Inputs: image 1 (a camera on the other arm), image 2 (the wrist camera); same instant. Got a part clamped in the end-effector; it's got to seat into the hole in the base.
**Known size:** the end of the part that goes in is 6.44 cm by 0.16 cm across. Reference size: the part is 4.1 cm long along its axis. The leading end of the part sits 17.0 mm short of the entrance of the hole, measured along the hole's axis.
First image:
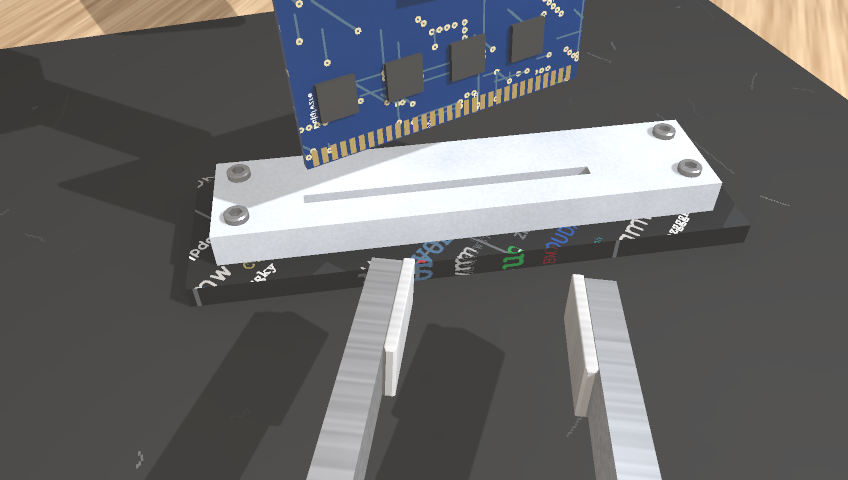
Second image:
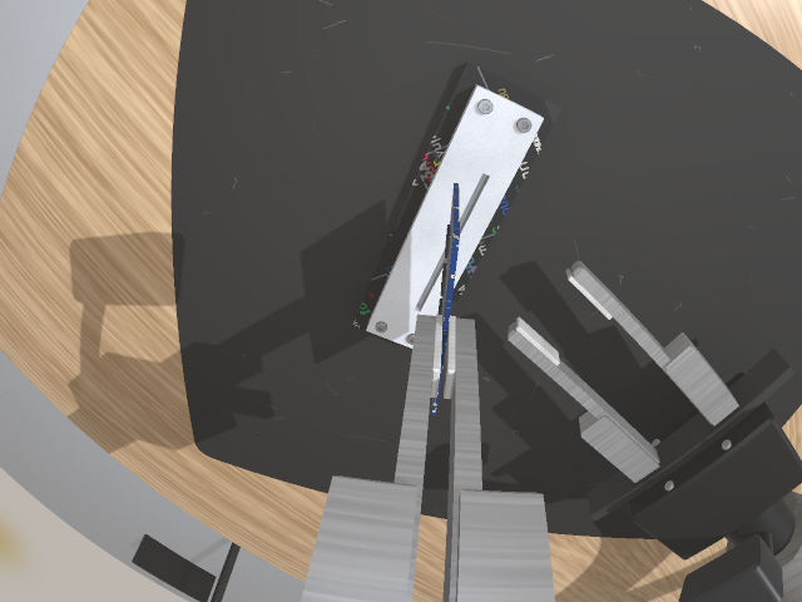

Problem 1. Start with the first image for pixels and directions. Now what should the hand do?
Roll the part 19° clockwise, as seen from its rear end. Then guide it straight in.
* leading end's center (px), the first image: (448, 119)
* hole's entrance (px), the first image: (449, 184)
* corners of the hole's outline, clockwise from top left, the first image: (303, 195), (586, 166), (590, 173), (304, 203)
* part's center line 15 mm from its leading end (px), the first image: (447, 55)
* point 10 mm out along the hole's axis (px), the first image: (450, 148)
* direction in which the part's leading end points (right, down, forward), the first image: [0.04, 0.72, 0.69]
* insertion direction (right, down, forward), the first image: [0.01, 0.74, 0.68]
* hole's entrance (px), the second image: (449, 247)
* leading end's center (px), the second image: (447, 268)
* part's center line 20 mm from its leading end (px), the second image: (445, 299)
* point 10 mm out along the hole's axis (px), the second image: (449, 259)
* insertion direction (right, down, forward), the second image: [0.10, -0.53, 0.84]
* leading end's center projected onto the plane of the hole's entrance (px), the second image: (448, 248)
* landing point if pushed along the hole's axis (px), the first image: (447, 183)

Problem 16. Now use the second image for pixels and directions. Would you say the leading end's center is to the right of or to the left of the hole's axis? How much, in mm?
0.5 mm left
